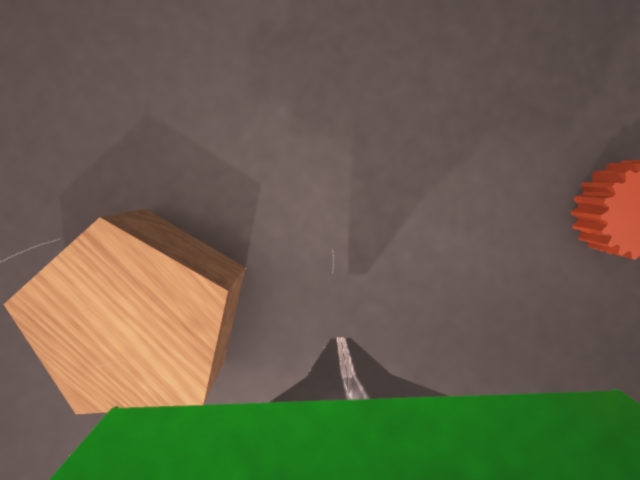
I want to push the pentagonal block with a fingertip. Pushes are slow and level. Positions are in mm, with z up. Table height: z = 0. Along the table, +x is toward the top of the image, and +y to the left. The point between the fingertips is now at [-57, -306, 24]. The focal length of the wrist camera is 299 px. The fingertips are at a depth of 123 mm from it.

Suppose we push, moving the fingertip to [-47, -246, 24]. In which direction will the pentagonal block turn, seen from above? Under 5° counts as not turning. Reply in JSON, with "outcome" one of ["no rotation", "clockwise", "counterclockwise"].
{"outcome": "no rotation"}

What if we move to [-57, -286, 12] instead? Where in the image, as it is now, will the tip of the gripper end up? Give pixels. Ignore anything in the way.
[294, 334]

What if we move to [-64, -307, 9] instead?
[338, 345]

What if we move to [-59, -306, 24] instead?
[340, 354]
